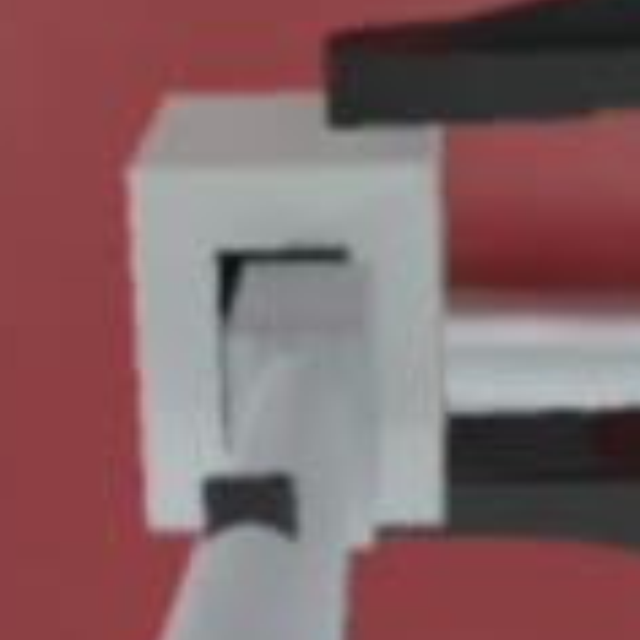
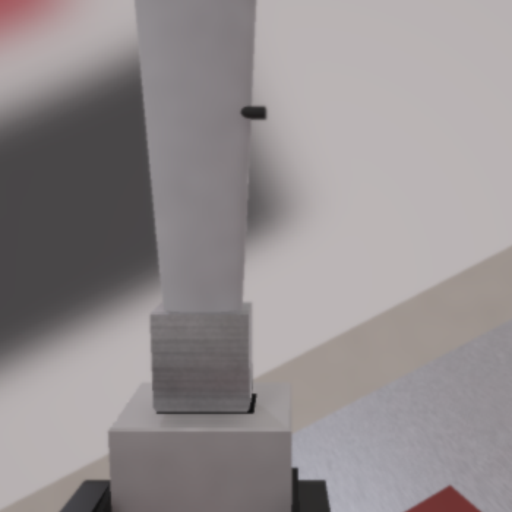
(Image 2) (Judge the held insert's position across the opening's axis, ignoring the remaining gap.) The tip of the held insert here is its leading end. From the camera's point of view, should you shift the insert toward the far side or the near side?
The far side
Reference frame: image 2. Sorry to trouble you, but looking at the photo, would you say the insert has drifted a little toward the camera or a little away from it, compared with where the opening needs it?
toward
